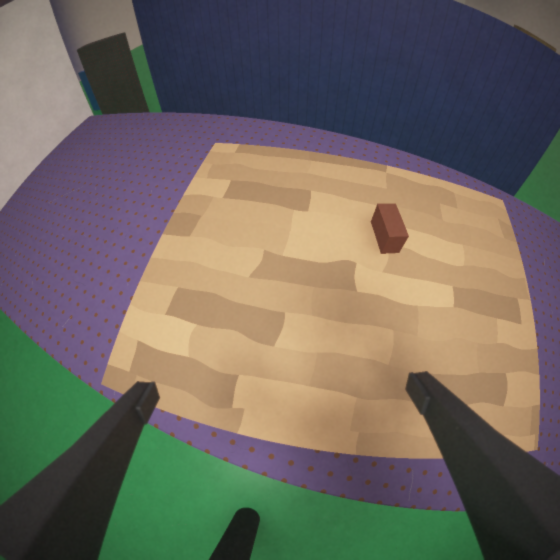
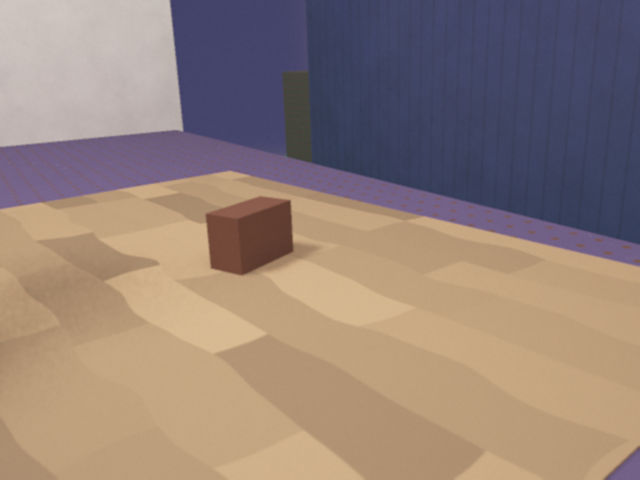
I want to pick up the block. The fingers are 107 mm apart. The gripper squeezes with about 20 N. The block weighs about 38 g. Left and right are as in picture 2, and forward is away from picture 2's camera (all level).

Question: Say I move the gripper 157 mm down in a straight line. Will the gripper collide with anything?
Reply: Yes.
